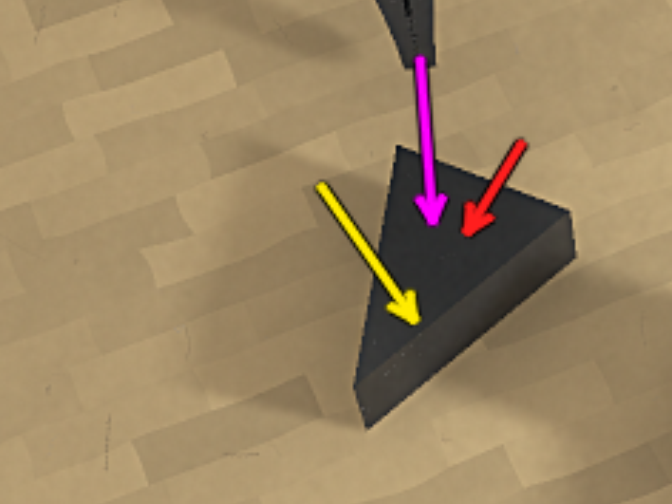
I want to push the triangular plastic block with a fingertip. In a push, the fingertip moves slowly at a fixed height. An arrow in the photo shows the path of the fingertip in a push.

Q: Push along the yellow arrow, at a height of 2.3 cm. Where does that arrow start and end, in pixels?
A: From (321, 186) to (413, 319)

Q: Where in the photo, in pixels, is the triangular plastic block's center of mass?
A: (446, 268)

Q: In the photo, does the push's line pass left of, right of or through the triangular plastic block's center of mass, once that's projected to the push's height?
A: Left of it

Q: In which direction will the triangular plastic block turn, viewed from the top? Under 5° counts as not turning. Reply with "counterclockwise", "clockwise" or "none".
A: counterclockwise
